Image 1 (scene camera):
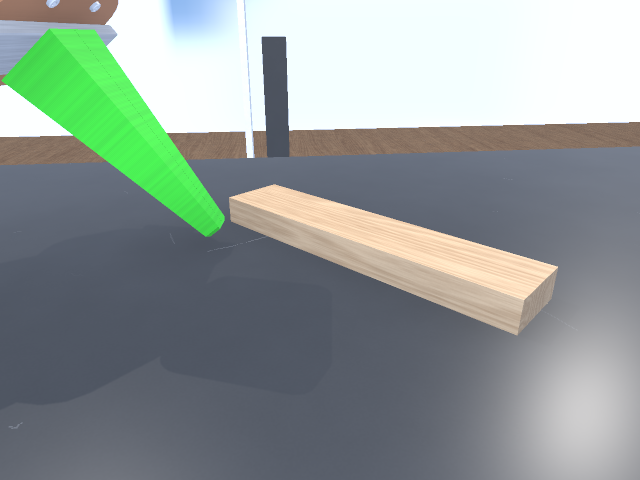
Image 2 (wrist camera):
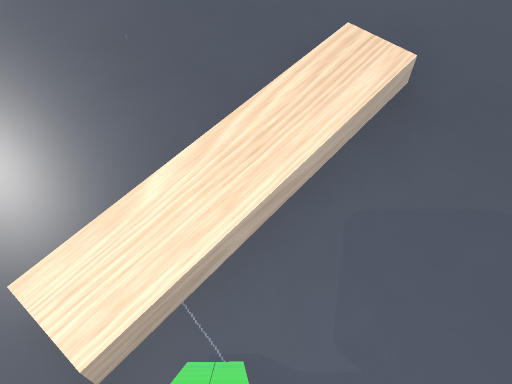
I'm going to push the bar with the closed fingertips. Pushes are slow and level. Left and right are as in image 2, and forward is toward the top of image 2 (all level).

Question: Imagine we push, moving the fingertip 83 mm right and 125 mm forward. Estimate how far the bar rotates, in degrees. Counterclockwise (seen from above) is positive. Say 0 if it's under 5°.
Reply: 0
